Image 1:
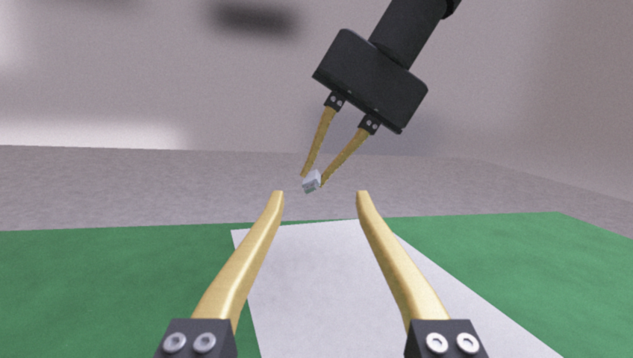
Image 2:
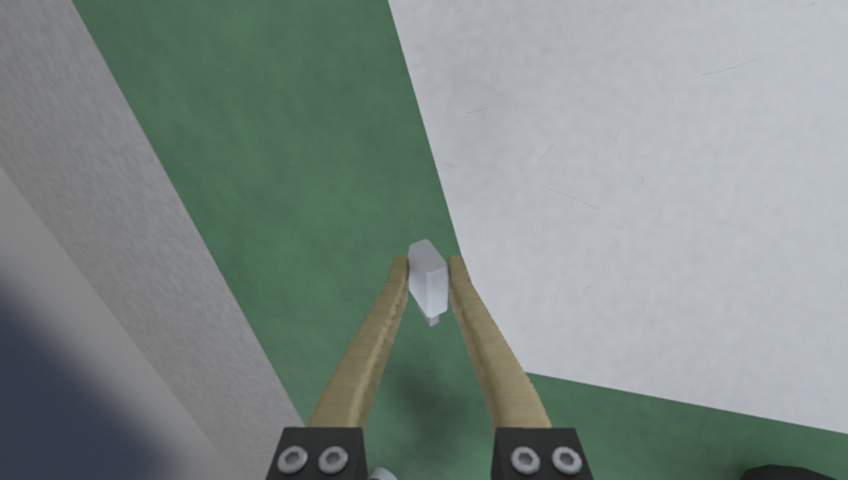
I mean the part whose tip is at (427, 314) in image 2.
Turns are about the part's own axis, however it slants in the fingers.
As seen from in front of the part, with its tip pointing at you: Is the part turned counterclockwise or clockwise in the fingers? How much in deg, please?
Clockwise, 29.0°

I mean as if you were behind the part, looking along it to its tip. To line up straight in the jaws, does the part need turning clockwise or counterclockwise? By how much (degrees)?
Clockwise, 29.0°
